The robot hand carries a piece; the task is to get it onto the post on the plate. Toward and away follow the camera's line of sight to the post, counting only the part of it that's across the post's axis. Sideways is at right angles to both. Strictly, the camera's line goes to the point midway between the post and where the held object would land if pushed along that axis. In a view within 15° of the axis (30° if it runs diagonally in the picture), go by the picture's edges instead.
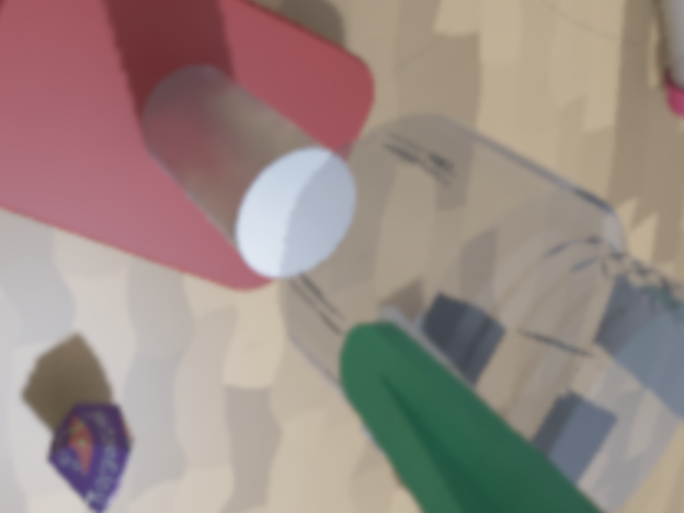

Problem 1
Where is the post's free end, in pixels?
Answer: (298, 214)
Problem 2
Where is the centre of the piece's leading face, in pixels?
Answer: (364, 225)
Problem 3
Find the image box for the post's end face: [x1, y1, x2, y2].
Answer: [238, 149, 354, 275]
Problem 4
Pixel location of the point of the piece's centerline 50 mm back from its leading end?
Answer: (589, 405)
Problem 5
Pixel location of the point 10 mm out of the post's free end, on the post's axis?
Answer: (327, 242)
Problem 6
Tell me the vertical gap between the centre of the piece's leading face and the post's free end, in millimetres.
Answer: 19.9 mm
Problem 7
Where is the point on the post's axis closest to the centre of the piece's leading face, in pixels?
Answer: (359, 272)
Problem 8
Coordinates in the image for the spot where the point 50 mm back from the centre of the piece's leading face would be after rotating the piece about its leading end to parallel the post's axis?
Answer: (582, 423)
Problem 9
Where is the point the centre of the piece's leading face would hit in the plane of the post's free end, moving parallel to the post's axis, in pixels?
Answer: (300, 170)
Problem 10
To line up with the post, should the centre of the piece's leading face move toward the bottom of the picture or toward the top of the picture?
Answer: down
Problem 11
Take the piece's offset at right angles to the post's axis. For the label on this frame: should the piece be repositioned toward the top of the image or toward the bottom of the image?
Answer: Bottom
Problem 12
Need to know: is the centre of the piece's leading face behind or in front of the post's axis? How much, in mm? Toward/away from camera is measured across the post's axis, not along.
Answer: in front, 5.5 mm
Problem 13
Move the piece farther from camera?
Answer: Yes
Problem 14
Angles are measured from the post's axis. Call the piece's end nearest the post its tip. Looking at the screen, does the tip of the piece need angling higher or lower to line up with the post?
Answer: Higher
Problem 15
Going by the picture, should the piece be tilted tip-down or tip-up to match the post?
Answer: tip-up
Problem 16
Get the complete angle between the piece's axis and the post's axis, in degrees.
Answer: 2 degrees
